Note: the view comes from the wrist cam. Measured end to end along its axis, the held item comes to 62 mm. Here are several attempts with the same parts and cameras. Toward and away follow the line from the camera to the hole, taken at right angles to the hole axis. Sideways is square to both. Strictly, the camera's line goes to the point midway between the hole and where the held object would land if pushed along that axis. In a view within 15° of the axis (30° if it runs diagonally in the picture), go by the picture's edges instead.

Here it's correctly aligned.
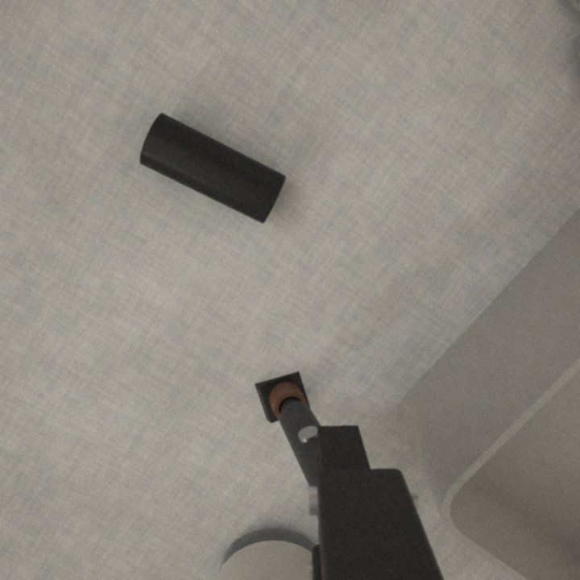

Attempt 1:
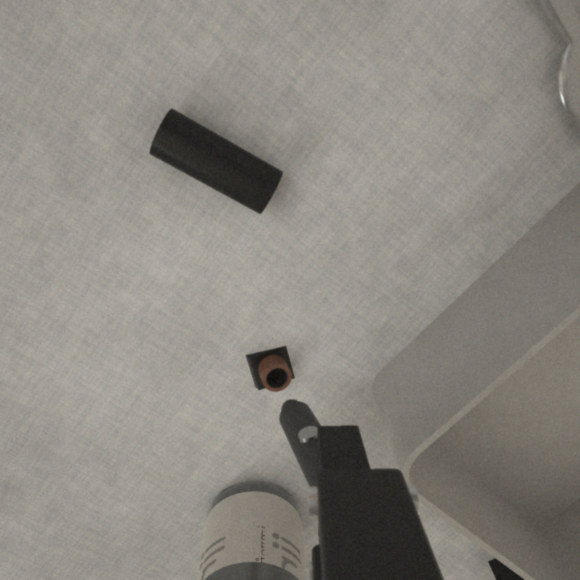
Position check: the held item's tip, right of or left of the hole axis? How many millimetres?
0.0 mm
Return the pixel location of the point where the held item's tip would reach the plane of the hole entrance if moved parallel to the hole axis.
[277, 378]

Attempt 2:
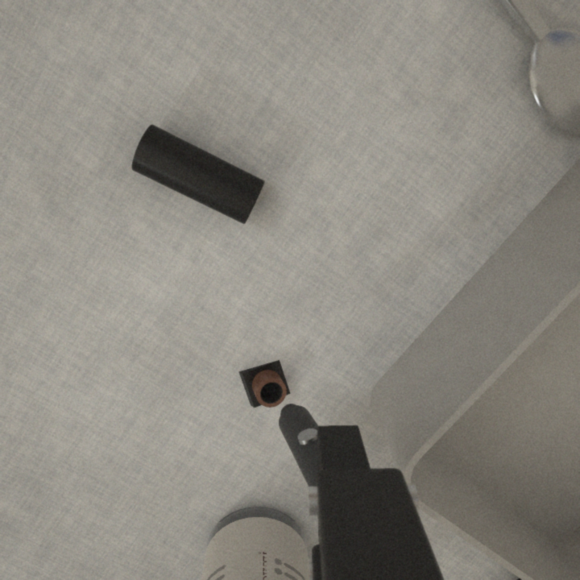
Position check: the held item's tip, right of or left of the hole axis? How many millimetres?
right, 2.7 mm
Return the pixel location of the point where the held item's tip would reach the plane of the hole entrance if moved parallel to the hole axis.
[279, 392]

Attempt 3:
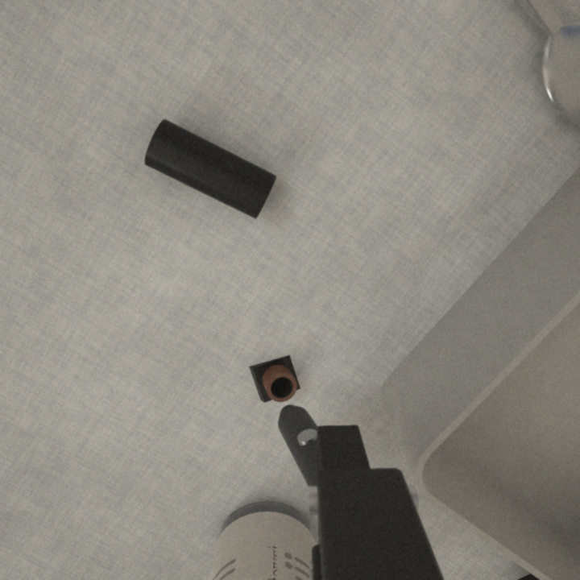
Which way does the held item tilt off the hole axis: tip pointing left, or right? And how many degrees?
left, 2 degrees
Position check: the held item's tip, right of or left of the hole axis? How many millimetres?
left, 2.2 mm
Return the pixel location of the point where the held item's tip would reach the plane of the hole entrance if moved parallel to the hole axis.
[278, 393]

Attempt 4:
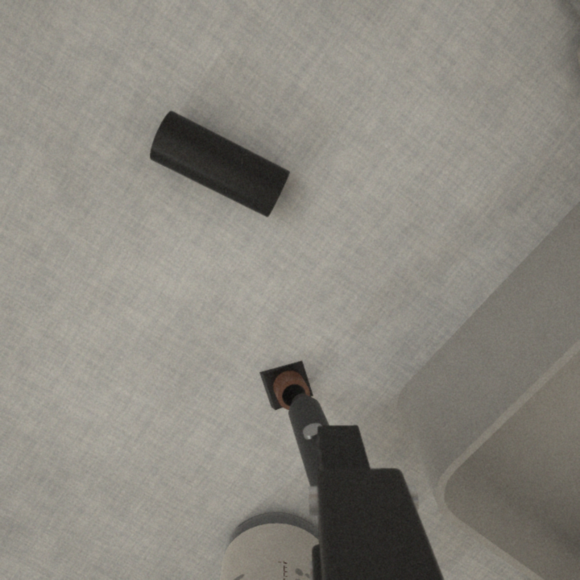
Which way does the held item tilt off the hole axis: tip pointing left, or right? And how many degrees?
right, 4 degrees
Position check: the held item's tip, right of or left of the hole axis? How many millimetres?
right, 1.3 mm
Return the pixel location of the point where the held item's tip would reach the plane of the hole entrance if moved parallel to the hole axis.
[297, 394]

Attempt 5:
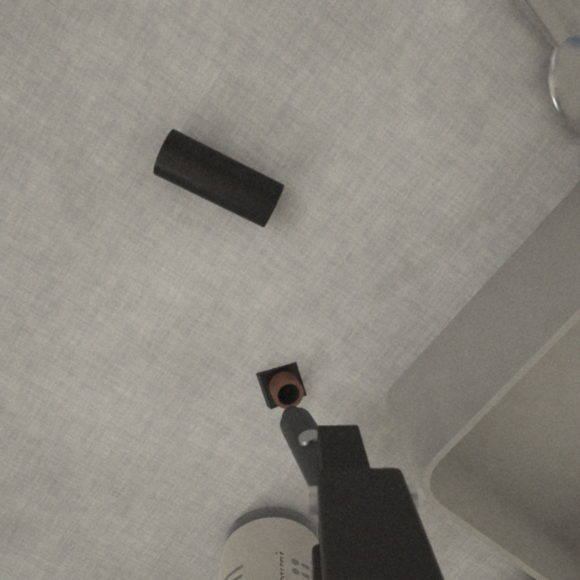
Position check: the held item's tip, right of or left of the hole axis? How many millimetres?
left, 2.7 mm
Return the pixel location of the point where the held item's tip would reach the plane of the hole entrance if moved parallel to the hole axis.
[281, 395]

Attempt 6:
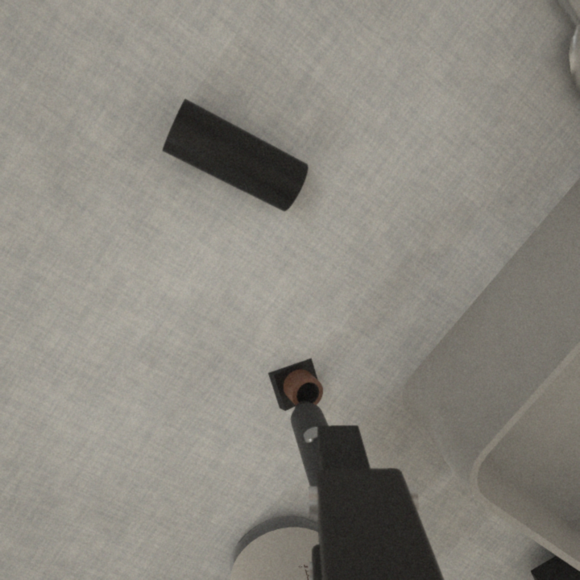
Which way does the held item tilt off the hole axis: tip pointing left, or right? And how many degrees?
right, 10 degrees
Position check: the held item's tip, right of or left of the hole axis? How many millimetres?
left, 5.1 mm
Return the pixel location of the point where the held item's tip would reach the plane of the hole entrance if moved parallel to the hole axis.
[301, 407]
